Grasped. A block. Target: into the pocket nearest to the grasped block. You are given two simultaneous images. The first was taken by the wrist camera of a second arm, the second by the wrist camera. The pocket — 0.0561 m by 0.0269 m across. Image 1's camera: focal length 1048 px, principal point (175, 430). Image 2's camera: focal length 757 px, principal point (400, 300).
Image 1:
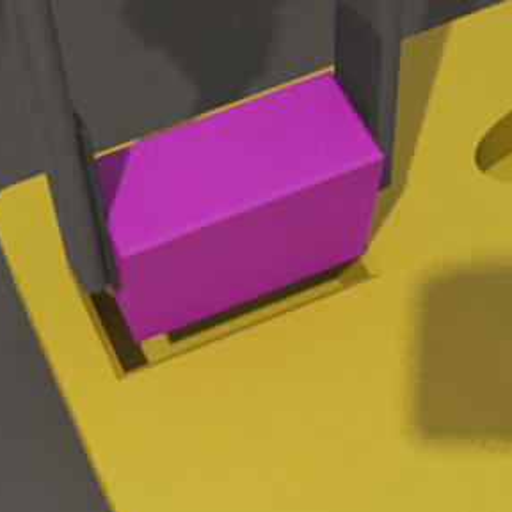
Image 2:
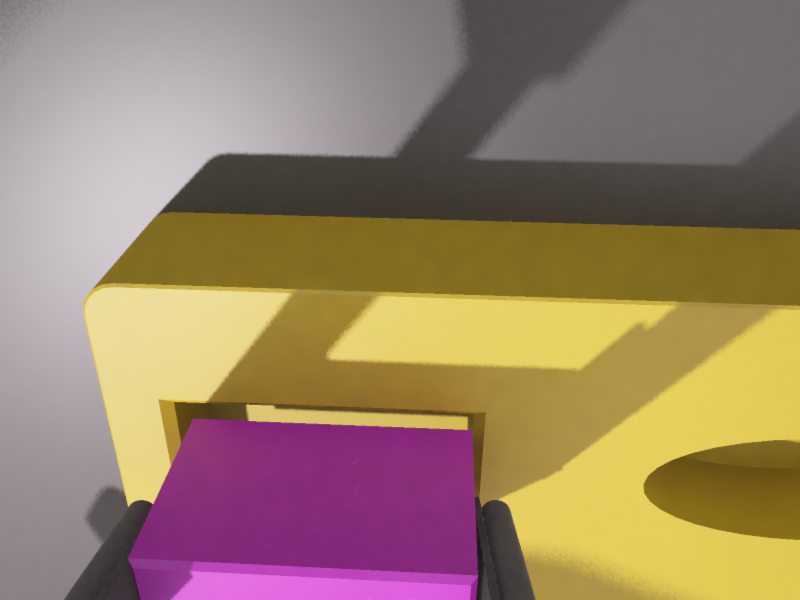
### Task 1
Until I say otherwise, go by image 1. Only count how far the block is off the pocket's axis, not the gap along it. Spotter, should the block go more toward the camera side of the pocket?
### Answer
Yes
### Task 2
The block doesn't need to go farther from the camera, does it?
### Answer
No, it doesn't.
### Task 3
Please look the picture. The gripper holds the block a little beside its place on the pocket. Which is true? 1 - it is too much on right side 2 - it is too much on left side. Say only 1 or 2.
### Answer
1
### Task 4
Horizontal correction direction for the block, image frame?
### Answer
left
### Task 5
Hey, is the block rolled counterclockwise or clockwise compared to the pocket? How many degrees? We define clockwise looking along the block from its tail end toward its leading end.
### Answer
0.0°
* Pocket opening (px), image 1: (222, 267)
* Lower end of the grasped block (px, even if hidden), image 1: (229, 259)
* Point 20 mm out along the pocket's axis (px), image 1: (222, 213)
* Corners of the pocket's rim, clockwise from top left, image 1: (76, 265), (315, 174), (371, 270), (123, 369)
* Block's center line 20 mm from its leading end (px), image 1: (229, 204)
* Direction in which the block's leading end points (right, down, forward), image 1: [0.04, 0.39, 0.92]
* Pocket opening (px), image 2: (324, 470)
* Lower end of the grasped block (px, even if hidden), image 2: (334, 466)
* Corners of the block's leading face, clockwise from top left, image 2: (200, 419), (466, 430), (461, 511), (213, 499)
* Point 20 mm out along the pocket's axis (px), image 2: (306, 551)
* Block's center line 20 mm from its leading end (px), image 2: (318, 547)
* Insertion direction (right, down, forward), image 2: [0.06, -0.49, 0.87]
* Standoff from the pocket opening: 0.0002 m
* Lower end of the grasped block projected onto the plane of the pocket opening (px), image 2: (334, 465)
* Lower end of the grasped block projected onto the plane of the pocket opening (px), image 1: (229, 260)
